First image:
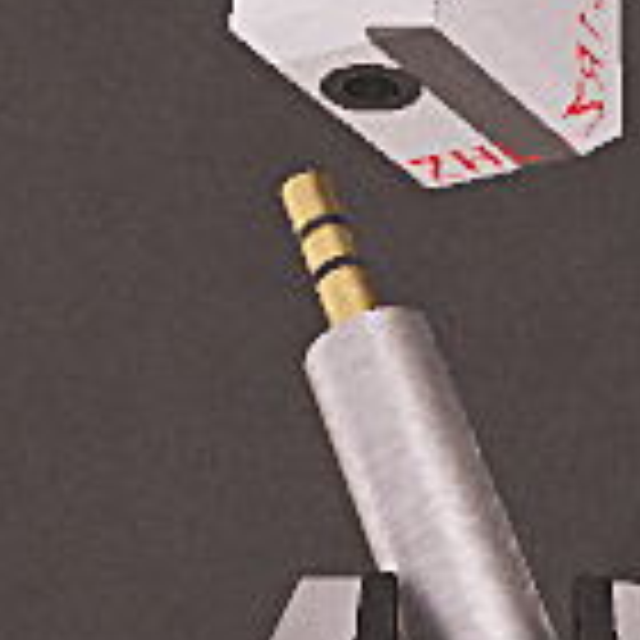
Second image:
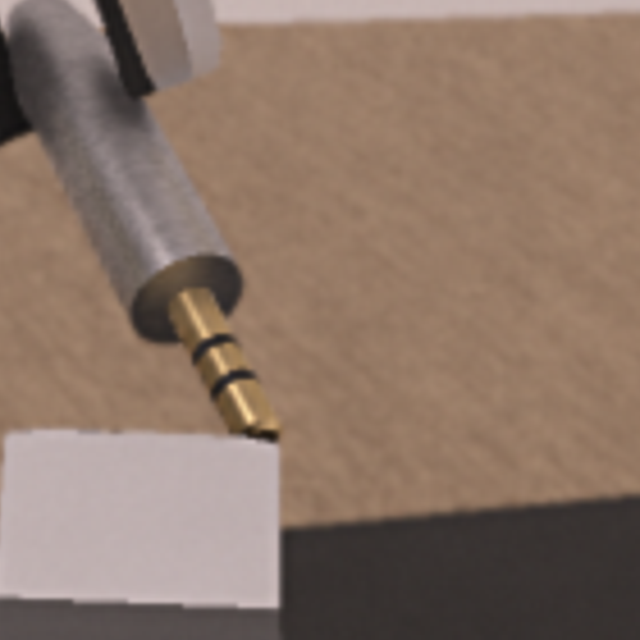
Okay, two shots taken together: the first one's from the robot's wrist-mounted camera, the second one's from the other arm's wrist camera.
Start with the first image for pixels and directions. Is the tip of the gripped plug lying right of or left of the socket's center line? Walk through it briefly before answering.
Tip at [302, 180], socket at [371, 88]
Gap along the axis ≈ 5.3 mm
Pushed straight in, it lands at [306, 113]
Its miss has a component of 63.0 px left
Scale that way ≈ 13.98 px/mm
Offset = 63.0 / 13.98 = 4.5 mm
So: left
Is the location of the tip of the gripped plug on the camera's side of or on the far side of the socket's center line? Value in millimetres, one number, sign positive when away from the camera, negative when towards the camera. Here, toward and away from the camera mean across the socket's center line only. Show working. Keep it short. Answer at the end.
The first image: tip at [302, 180], socket at [371, 88]
The second image: tip at [262, 441], socket at [171, 491]
Let g be the gap along the axis, d the offset away from the first image's camera, and s the offset to the right in the first image
s ≈ -4.5 mm
In the first image it looks 6.7 mm out along the axis: 0.89 g + 0.46 d + 0.01 s = 6.7
In the second image it looks 3.5 mm out along the axis: 0.81 g - 0.5 d - 0.31 s = 3.5
Solving: g = 5.3 mm, d = 4.4 mm
So: +4.4
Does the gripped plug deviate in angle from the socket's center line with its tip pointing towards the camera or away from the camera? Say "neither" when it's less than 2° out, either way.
away
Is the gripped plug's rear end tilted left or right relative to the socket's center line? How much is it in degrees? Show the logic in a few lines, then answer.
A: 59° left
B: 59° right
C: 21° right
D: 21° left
Tip at [302, 180]
30 mm back along its center line: [447, 555]
If it were straight, that would be at [278, 607]
The difference has a component of 166.1 px right
At about 15.56 px/mm, that's 166.1 / 15.56 = 10.7 mm
Its rear end leans asin(10.7 / 30) = 21° that way, so its tip points left
So: C
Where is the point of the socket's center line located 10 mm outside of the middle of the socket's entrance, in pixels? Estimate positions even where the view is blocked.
[365, 219]
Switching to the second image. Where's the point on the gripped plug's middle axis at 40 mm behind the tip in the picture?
[66, 73]
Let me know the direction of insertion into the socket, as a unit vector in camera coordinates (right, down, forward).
[-0.04, 0.64, -0.77]
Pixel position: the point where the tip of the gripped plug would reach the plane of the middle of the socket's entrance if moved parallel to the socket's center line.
[262, 506]
